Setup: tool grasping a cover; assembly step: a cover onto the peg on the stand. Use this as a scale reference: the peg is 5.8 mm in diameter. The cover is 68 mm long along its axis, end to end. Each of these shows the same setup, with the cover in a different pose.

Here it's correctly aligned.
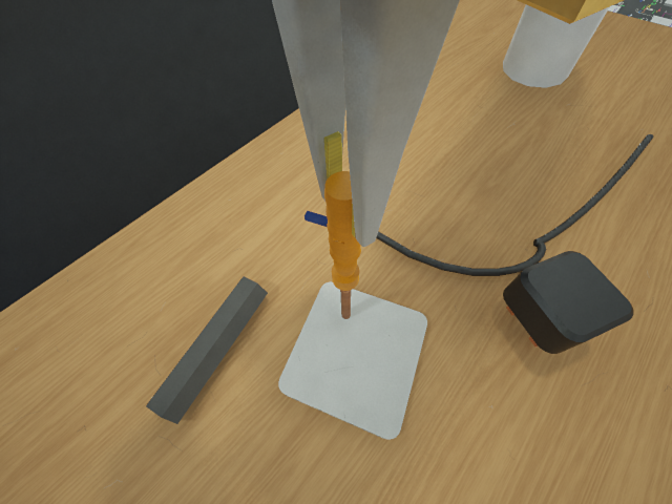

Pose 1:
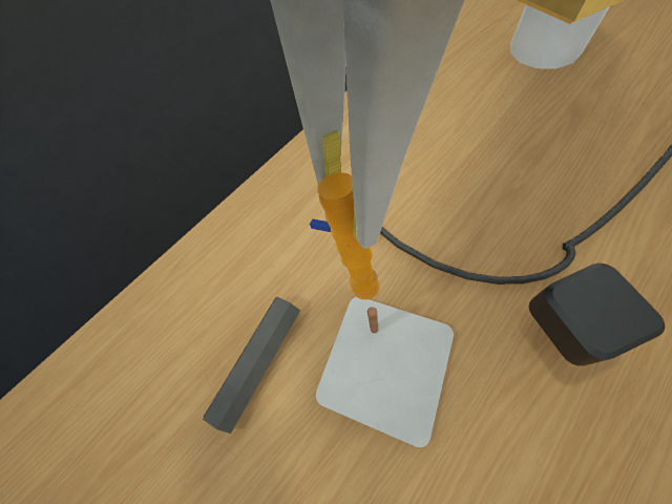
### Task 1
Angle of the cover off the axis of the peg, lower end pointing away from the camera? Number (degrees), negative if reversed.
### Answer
-9

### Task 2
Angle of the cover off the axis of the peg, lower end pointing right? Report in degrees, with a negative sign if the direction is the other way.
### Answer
+4

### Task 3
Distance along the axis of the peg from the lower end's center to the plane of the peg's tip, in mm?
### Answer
29.5 mm

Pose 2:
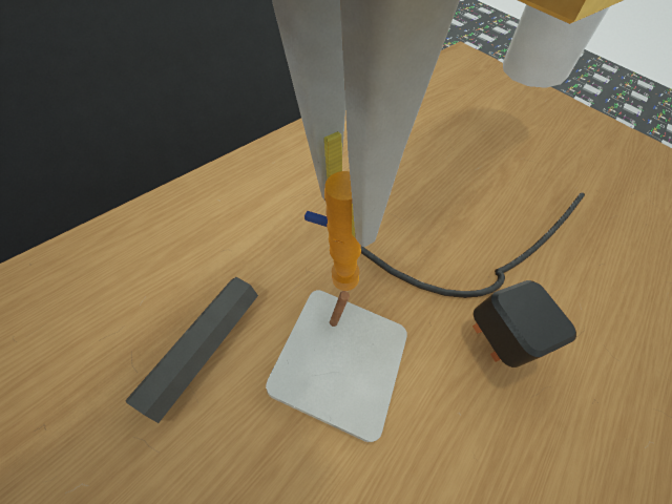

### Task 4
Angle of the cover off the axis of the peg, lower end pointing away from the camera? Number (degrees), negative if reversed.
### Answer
+7

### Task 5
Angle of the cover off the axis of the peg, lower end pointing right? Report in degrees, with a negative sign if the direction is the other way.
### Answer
+9

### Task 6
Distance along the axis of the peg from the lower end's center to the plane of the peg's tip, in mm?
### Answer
22.9 mm

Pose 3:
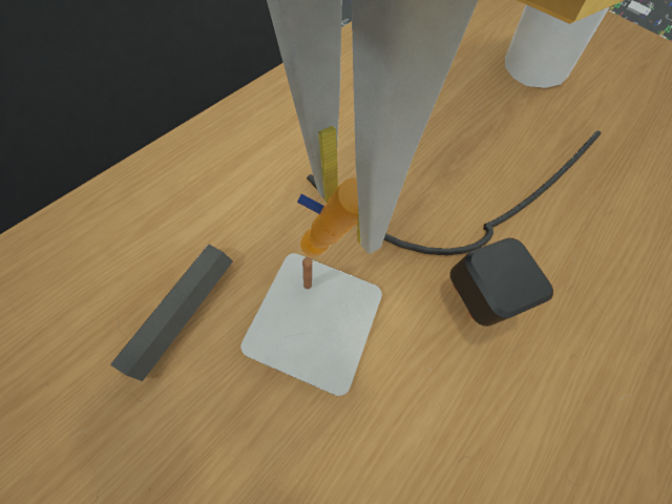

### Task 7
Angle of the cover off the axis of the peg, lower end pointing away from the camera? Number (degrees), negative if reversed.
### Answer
+12

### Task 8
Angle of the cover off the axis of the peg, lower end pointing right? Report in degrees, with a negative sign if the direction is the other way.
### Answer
-11

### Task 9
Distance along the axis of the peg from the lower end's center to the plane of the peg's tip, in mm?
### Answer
17.8 mm
